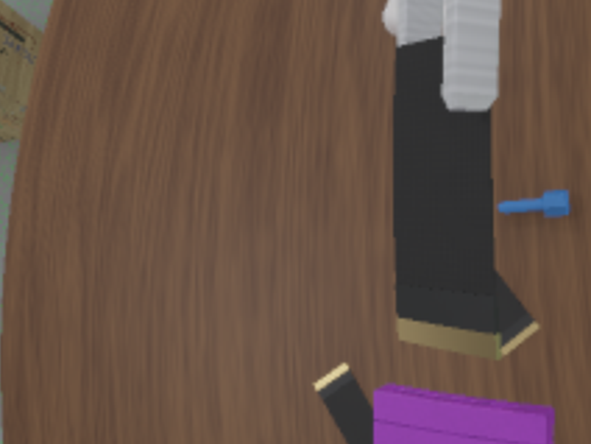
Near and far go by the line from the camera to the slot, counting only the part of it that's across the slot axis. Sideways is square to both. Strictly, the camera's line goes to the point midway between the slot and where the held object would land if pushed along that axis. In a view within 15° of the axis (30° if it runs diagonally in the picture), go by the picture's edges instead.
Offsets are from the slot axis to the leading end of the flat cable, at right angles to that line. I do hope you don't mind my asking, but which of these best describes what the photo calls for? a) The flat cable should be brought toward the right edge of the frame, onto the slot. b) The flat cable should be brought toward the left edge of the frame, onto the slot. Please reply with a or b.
a
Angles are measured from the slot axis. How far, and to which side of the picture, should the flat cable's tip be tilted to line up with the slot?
6° to the left
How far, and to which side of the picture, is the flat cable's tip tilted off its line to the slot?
6° to the right
